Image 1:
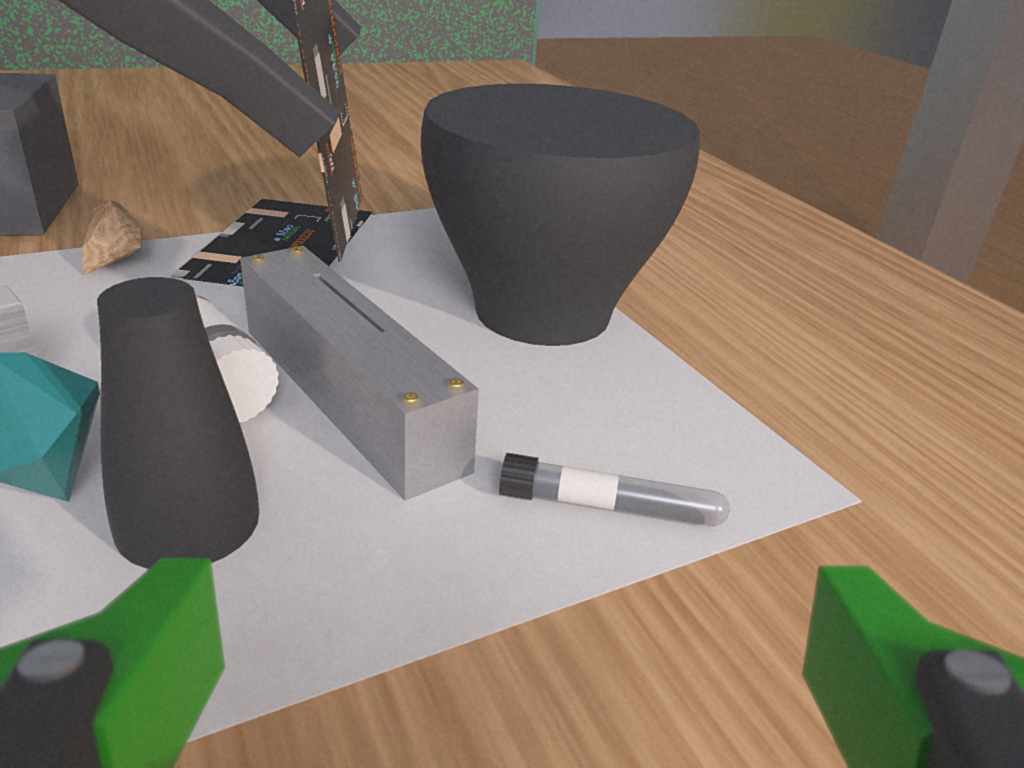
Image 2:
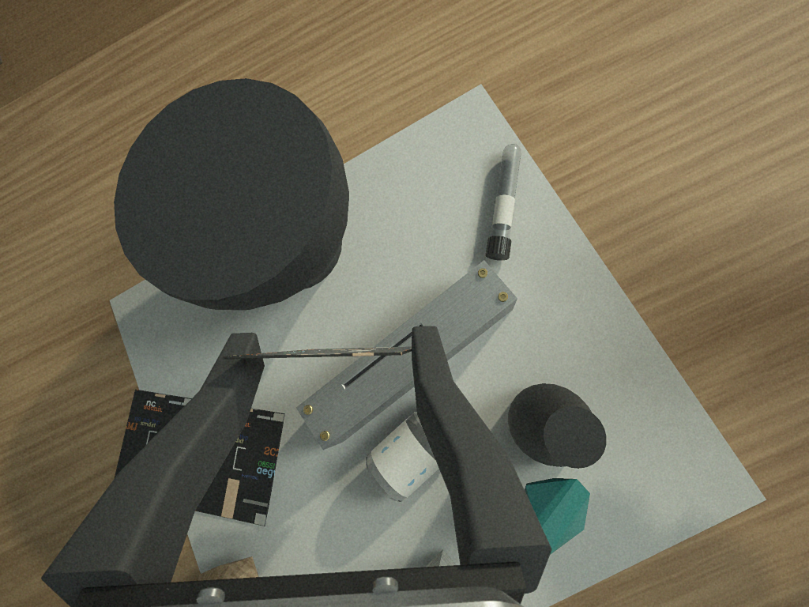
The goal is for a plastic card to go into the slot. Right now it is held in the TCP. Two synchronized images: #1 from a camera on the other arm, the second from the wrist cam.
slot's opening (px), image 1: [348, 301]
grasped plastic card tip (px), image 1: [351, 227]
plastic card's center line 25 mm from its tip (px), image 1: [340, 163]
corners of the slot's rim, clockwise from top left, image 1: [315, 275], [320, 274], [385, 329], [381, 330]
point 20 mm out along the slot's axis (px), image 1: [347, 253]
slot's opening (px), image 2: [382, 356]
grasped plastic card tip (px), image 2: [365, 348]
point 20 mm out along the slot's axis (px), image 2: [374, 353]
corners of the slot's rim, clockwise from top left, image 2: [343, 384], [419, 324], [421, 327], [345, 387]
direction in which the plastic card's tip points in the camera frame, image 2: [0.10, 0.08, 0.99]
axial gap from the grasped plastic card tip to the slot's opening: 29.4 mm
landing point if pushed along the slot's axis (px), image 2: [379, 353]
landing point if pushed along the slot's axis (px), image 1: [354, 298]
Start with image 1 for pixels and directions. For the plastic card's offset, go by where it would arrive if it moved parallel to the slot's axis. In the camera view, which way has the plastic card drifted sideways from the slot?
To the right
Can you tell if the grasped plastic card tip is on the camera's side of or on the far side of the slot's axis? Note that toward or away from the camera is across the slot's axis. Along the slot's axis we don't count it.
far side
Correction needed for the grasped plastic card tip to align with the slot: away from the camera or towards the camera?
towards
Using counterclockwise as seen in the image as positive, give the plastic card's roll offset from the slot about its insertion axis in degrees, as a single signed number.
-36.4
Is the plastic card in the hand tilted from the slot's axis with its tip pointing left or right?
right
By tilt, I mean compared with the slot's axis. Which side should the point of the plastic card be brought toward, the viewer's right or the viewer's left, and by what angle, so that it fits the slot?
The viewer's left, 6.9°
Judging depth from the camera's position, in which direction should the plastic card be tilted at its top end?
Away from the camera's position
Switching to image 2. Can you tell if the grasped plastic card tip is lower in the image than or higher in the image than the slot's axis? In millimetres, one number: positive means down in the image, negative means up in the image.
-1.6
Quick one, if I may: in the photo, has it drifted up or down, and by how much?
Up, 1.6 mm
